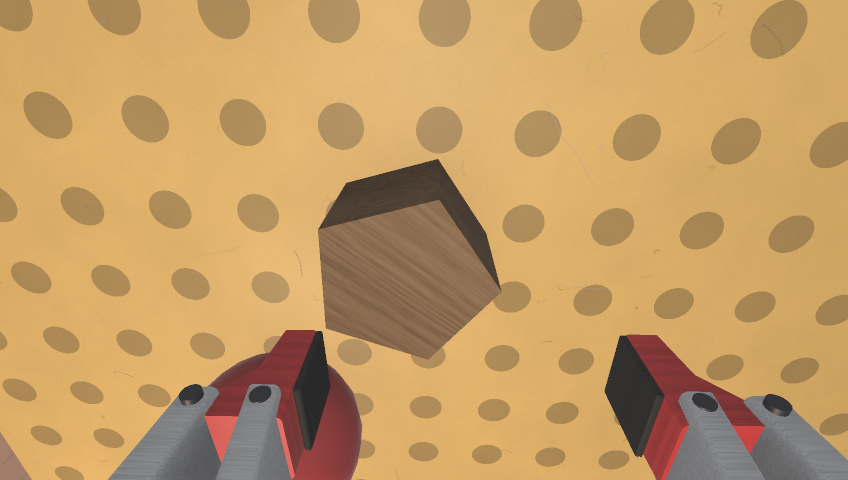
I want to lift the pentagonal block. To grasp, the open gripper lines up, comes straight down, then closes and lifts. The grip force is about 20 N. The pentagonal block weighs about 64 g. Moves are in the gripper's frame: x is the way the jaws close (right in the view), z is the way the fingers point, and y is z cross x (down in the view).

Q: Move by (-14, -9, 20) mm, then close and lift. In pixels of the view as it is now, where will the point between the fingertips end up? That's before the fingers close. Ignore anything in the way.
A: (420, 294)

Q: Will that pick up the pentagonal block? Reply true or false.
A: false

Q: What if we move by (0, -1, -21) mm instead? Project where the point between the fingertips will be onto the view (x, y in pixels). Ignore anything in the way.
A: (474, 422)

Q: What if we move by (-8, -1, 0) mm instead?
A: (441, 359)

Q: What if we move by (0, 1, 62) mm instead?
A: (456, 256)

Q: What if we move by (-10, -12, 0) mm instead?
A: (433, 326)

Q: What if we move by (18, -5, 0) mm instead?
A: (535, 349)

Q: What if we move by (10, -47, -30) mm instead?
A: (554, 278)
